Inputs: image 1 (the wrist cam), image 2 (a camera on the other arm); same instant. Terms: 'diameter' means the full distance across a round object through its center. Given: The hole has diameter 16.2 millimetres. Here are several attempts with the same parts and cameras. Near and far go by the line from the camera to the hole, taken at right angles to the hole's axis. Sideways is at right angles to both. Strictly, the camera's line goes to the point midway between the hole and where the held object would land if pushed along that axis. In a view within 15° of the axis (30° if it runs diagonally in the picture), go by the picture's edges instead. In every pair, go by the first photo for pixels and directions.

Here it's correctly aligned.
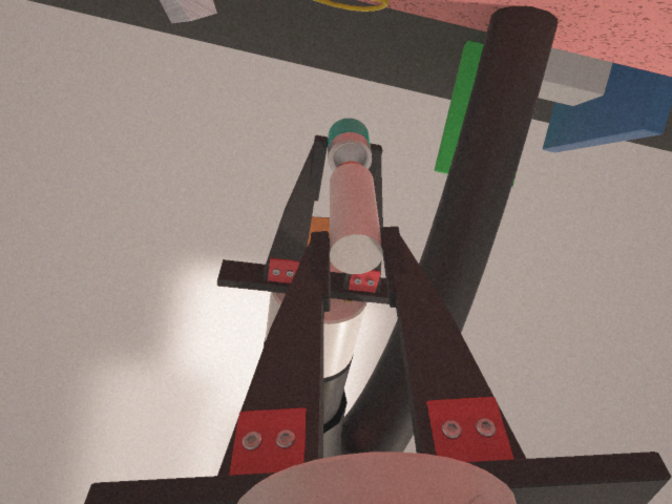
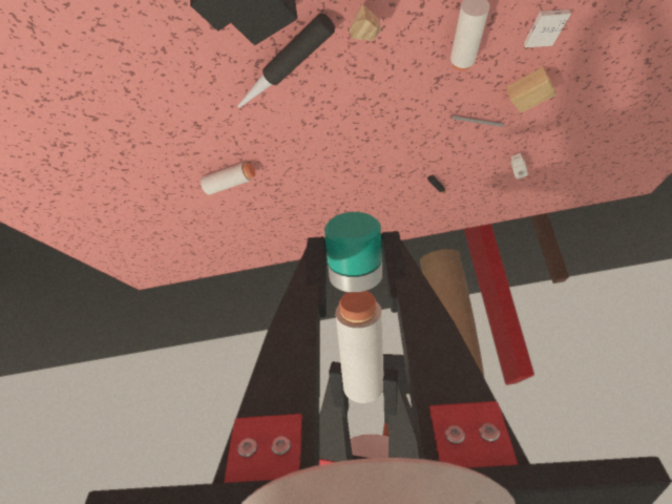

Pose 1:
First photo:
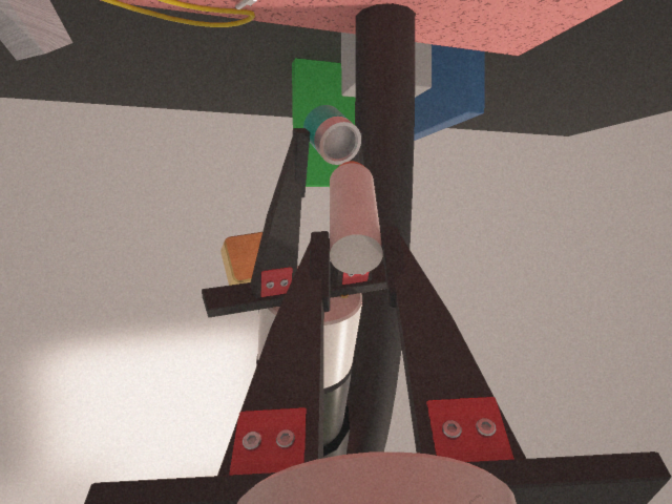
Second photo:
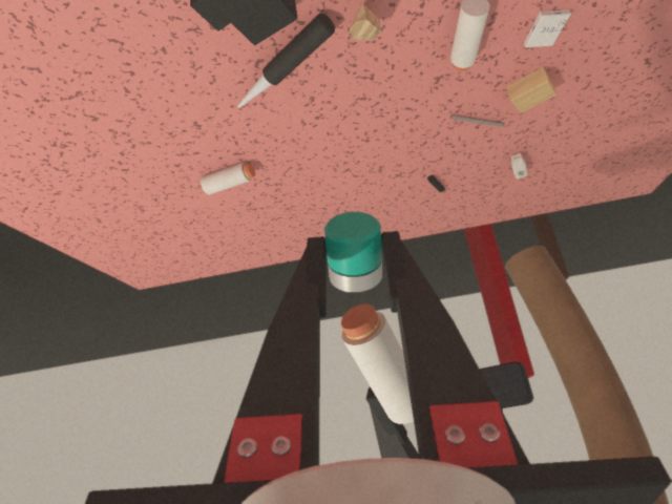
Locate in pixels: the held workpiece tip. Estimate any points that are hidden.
(350, 175)
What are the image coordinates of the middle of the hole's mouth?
(340, 143)
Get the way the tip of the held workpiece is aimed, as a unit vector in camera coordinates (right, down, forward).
[-0.03, -0.66, 0.75]
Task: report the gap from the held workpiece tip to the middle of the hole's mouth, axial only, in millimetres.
14.2

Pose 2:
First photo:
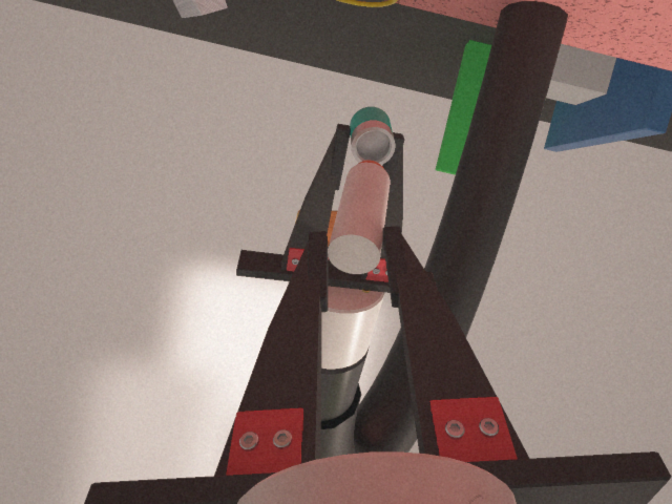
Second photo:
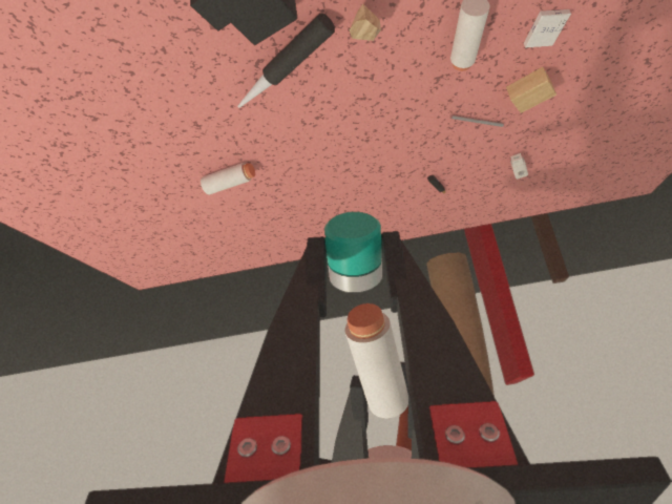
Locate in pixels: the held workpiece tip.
(369, 173)
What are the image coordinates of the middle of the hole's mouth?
(373, 147)
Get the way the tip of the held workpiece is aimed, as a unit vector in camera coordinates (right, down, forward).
[0.15, -0.66, 0.74]
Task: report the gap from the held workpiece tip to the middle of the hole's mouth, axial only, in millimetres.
18.9

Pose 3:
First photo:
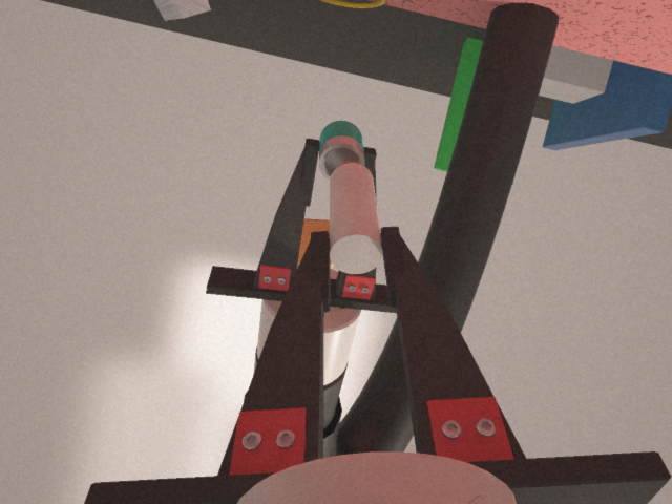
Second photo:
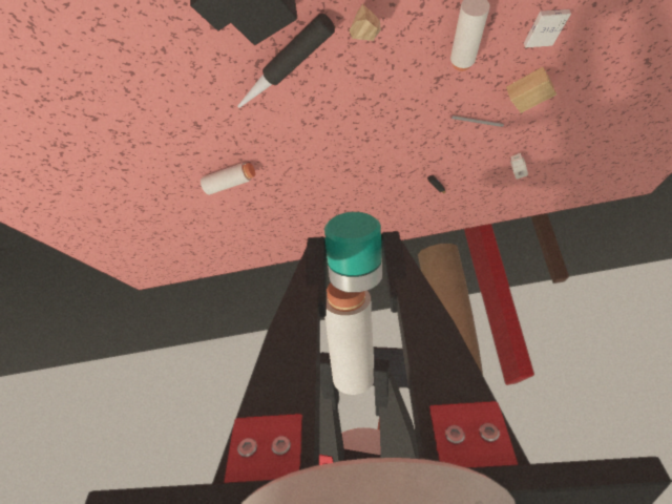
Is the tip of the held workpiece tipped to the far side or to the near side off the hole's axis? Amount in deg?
0°
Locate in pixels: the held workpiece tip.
(350, 174)
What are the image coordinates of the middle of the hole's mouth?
(342, 164)
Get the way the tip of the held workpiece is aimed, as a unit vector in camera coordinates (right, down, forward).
[-0.03, -0.66, 0.75]
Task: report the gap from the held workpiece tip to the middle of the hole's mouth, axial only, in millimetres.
4.5

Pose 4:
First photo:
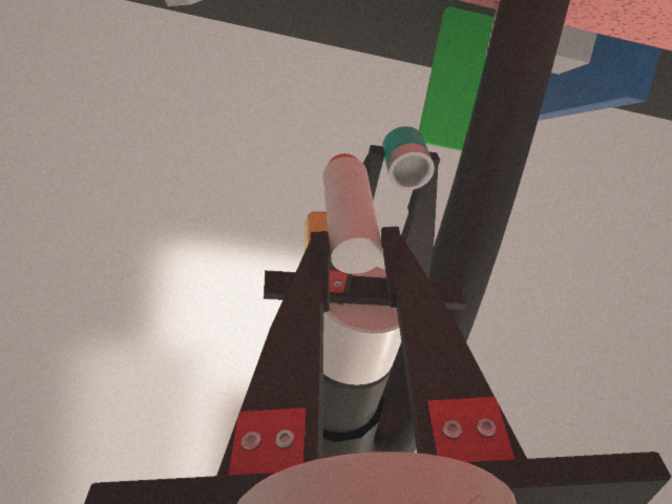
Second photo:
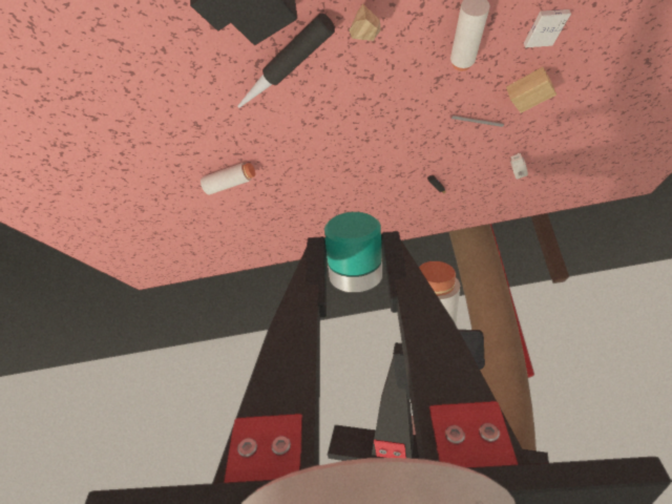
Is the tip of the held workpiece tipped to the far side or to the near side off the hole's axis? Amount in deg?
2° to the near side
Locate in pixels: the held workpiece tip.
(343, 166)
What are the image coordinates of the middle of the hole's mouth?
(411, 171)
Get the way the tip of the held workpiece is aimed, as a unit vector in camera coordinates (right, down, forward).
[-0.10, -0.72, 0.68]
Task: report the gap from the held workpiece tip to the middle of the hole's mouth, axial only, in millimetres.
0.4
